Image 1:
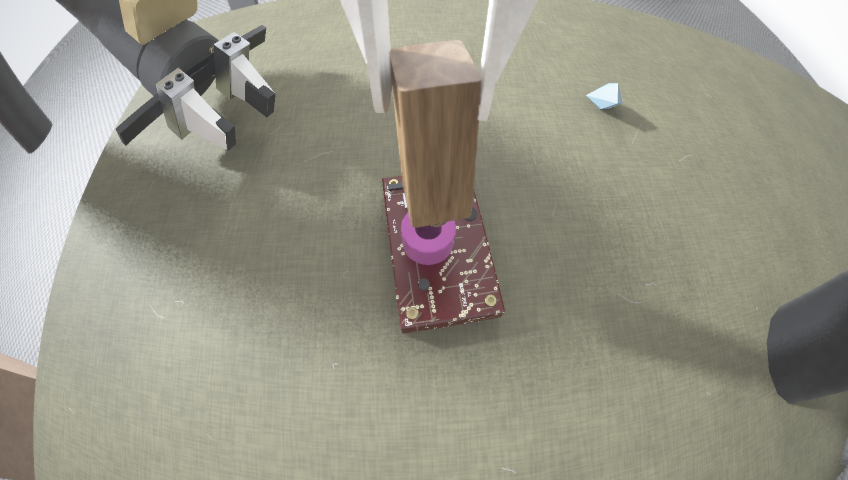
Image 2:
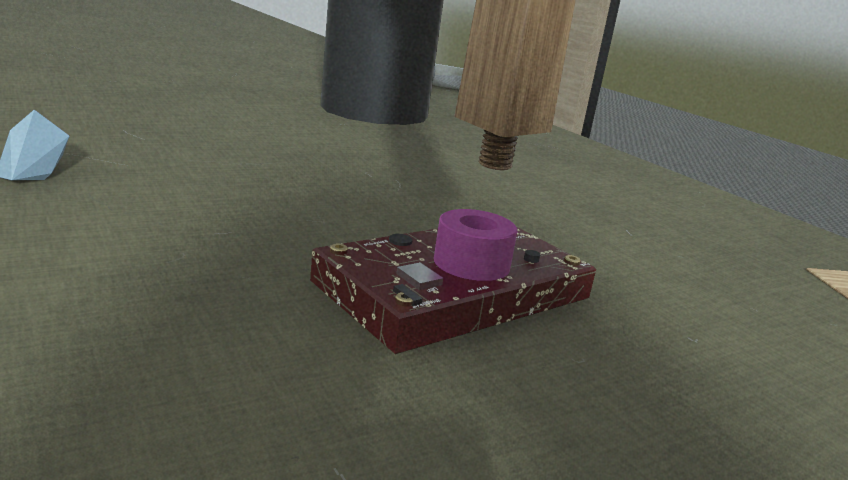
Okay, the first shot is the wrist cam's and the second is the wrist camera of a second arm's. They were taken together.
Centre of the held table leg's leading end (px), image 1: (436, 215)
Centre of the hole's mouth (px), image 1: (428, 227)
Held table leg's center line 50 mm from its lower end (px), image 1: (433, 112)
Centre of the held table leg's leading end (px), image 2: (495, 164)
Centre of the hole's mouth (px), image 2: (478, 222)
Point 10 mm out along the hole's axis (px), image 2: (484, 189)
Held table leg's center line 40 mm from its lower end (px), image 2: (522, 18)
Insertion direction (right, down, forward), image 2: [-0.13, 0.92, 0.38]
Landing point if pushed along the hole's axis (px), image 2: (485, 218)
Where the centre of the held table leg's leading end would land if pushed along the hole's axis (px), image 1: (434, 236)

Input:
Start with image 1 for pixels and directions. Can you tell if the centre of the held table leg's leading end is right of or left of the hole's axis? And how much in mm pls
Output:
Right, 2.7 mm

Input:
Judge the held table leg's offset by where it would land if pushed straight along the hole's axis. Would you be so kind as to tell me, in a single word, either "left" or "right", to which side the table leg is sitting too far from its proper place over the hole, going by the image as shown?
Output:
right

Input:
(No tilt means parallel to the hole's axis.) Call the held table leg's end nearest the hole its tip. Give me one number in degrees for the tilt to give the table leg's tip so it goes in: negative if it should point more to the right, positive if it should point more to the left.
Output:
+2°

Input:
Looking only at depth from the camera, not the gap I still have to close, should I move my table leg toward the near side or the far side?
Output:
Toward the far side.

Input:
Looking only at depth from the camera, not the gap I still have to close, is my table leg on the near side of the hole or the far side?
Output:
It's on the near side.

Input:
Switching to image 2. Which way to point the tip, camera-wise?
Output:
Toward the camera.

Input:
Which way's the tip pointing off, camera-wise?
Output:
Away from the camera.

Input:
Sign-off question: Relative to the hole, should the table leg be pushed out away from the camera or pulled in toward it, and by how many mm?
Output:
In toward the camera, 4.4 mm

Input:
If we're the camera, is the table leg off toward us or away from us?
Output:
away from us
